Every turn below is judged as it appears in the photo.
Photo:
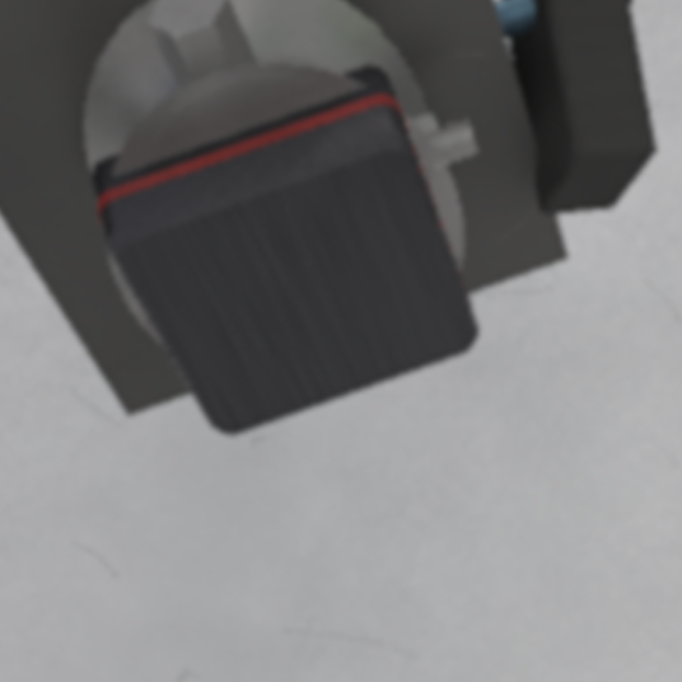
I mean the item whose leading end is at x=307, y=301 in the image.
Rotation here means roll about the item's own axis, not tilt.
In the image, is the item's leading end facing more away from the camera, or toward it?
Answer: Toward
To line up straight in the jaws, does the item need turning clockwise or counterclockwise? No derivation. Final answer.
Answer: Clockwise
